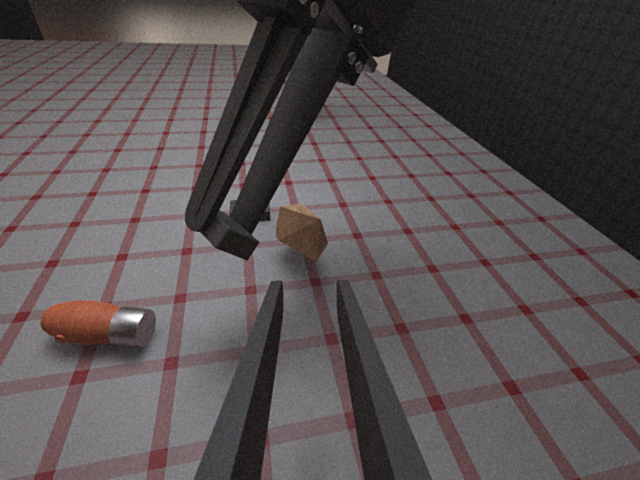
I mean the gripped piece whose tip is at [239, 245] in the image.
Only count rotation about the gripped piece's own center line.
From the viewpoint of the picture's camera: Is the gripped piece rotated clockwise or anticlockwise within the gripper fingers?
clockwise

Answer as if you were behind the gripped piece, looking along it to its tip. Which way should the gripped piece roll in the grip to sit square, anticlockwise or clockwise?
clockwise

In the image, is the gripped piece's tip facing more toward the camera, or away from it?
toward
